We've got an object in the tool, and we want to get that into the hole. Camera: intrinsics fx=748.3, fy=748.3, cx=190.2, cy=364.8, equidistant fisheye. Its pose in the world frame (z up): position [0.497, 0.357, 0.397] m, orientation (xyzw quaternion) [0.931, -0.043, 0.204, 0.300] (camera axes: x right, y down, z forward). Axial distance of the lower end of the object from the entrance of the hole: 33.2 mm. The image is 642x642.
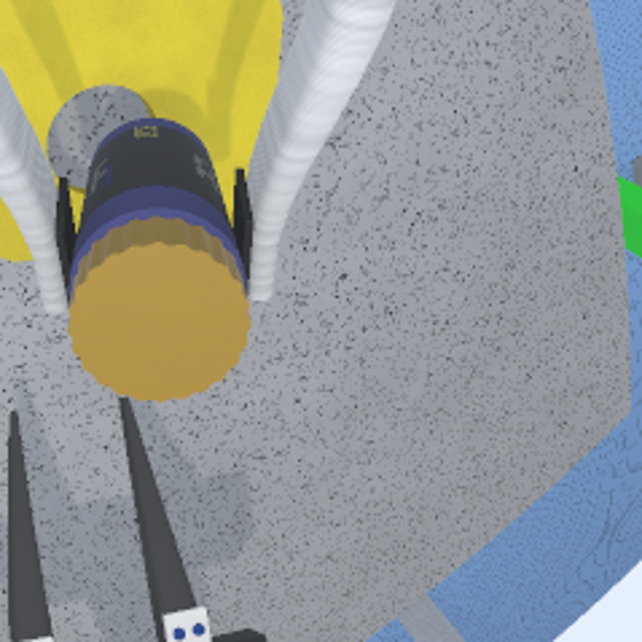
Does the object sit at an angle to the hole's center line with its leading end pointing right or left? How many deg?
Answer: right, 20 deg
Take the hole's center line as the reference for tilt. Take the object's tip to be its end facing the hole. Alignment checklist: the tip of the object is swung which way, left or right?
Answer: right
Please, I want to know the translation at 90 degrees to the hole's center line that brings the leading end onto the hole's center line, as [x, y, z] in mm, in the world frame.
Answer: [-3.3, 0.2, 0.0]
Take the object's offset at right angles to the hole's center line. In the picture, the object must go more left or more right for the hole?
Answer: More left
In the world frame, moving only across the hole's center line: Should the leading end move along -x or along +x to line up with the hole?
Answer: -x
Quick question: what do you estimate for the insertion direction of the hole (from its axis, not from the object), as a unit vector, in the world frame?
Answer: [0.00, 0.00, -1.00]
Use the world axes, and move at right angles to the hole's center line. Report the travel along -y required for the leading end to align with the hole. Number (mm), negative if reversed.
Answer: -0.2
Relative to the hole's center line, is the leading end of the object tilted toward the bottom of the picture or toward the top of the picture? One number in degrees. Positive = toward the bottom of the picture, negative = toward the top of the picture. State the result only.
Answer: 3
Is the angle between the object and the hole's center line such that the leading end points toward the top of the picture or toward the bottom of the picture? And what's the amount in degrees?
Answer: down, 3 deg
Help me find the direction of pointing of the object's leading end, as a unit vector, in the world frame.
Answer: [0.35, -0.04, -0.94]
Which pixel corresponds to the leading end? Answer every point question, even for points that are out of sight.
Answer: (151, 175)
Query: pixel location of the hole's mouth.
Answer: (103, 141)
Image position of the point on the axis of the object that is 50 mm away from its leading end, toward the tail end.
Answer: (155, 245)
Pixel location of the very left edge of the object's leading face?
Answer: (97, 178)
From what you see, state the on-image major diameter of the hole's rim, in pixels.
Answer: 117 px
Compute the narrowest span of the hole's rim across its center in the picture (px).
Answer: 104 px
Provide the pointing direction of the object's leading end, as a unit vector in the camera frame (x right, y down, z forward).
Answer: [-0.06, -0.54, 0.84]
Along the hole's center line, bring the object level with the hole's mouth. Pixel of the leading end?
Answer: (113, 140)
